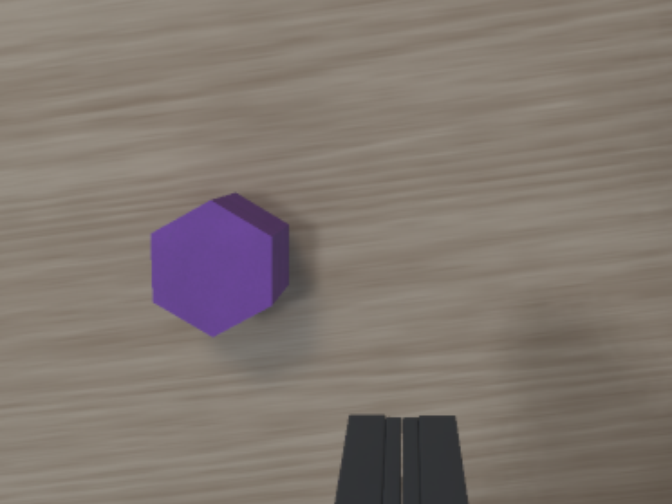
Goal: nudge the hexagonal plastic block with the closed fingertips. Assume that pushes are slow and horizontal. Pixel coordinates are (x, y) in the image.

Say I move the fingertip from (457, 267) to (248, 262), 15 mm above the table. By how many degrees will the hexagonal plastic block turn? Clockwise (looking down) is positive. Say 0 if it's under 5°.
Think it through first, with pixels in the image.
In the image, it goes mostly left.
The center of mass is at (224, 261).
The push's line passes through the center of mass.
Pushing left, through the center of mass, slides it with almost no turn.
Answer: 0
